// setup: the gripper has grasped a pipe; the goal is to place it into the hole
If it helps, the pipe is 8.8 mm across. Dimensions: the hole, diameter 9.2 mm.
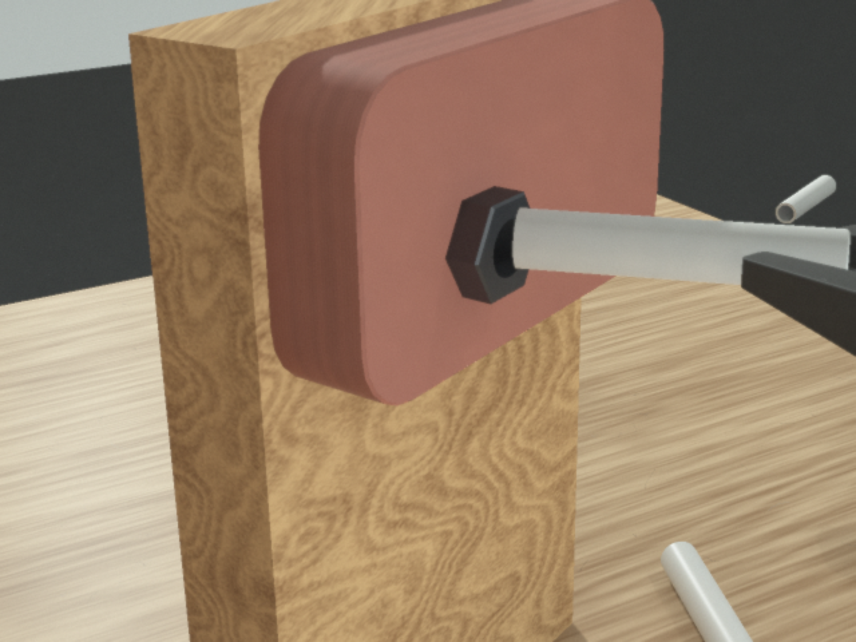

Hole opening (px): (509,248)
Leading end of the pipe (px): (518,238)
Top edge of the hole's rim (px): (516,218)
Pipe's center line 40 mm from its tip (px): (802,257)
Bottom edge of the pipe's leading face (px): (516,268)
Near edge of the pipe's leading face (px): (513,235)
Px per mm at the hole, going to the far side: 3.4
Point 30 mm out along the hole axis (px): (692,288)
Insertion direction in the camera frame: [-0.81, -0.21, 0.55]
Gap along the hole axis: 3.8 mm
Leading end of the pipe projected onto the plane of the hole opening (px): (496,233)
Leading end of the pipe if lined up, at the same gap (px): (531,253)
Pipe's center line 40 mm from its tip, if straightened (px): (779,293)

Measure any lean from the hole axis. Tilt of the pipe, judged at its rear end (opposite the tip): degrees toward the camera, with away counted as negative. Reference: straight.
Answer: -20°

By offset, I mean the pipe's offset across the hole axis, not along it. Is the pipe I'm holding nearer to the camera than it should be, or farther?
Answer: It's nearer than it should be.

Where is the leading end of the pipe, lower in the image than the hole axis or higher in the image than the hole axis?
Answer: Higher

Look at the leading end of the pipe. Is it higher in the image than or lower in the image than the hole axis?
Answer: Higher
